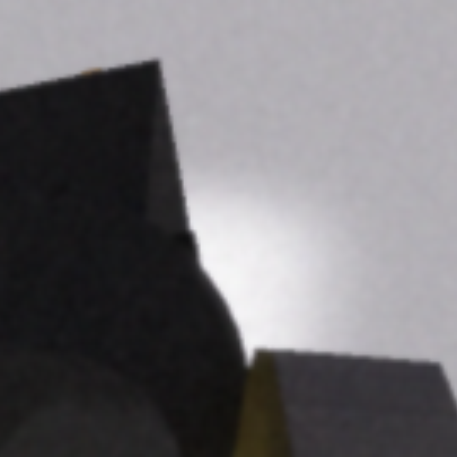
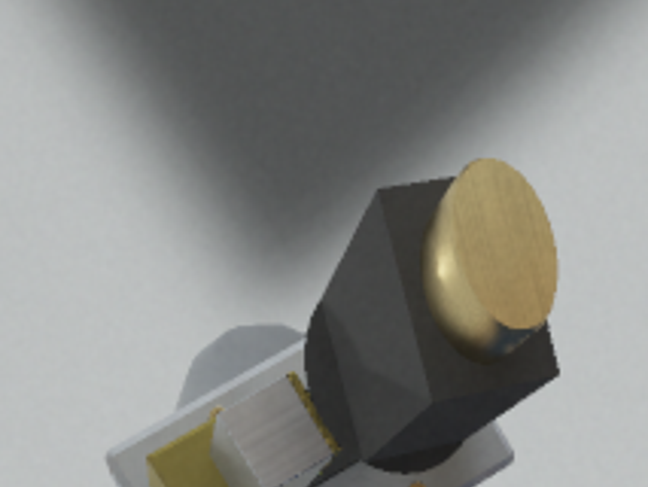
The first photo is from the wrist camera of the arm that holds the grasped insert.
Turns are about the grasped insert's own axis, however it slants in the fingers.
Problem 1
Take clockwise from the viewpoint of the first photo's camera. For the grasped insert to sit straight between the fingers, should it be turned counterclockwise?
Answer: No
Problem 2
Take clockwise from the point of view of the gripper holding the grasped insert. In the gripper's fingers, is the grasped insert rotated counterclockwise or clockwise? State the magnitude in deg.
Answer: Counterclockwise, 17.0°
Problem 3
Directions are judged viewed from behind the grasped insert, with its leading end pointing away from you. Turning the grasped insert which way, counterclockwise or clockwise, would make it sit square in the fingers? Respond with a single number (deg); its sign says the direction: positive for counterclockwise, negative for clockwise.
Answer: -17.0
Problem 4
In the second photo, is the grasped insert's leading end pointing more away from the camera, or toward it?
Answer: Toward
